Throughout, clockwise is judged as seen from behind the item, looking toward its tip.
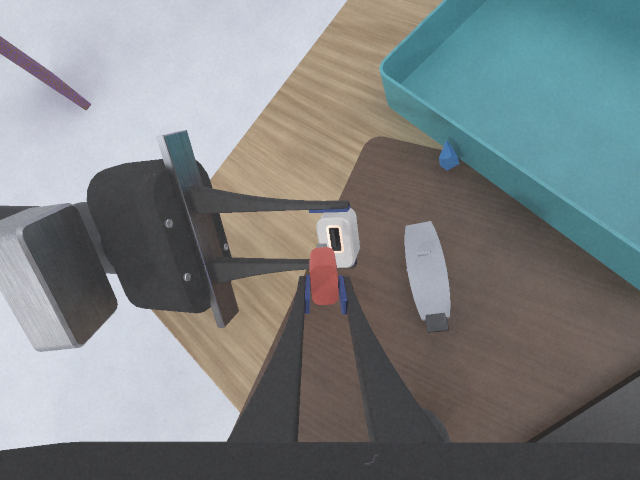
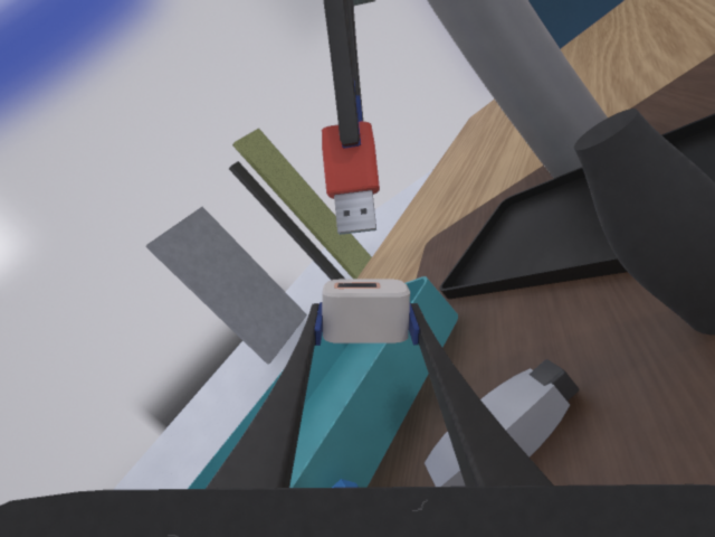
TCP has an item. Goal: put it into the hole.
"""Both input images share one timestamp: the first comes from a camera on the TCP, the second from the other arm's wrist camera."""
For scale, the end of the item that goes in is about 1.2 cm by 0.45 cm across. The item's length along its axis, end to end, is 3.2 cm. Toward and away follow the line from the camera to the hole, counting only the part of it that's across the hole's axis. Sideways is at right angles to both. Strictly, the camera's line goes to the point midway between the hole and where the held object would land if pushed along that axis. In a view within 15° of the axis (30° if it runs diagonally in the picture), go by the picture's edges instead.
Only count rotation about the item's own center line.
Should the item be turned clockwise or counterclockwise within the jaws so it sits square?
Clockwise
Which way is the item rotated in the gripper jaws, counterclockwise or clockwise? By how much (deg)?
5.3 degrees counterclockwise
